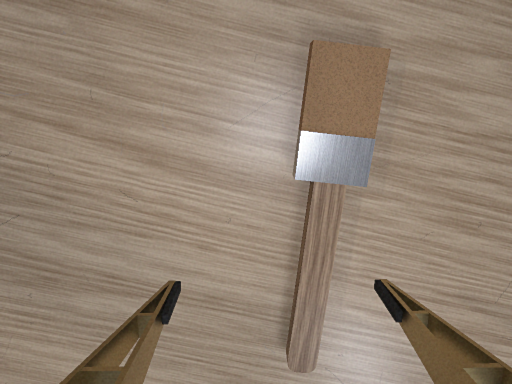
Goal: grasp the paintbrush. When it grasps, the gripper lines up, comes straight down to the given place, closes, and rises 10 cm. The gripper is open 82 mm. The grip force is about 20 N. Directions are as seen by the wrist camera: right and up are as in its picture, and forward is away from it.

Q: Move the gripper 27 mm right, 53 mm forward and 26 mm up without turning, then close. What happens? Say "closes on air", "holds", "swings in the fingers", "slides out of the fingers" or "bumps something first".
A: holds

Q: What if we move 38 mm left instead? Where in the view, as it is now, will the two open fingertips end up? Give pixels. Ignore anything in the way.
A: (92, 285) and (284, 283)

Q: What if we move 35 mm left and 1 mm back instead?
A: (97, 285) and (291, 284)
